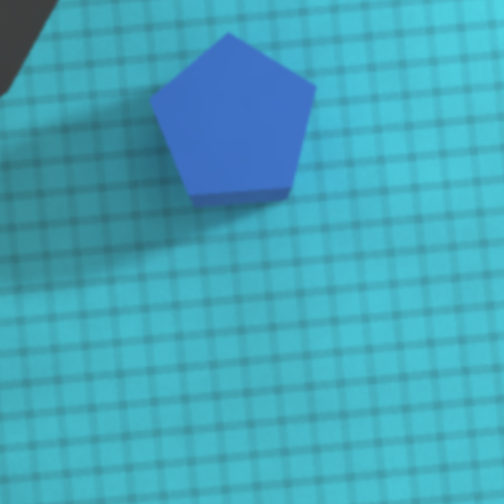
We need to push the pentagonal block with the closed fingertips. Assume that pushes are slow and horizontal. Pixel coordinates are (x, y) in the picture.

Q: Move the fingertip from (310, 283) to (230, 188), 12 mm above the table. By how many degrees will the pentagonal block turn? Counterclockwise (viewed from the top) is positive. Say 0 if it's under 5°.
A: -20
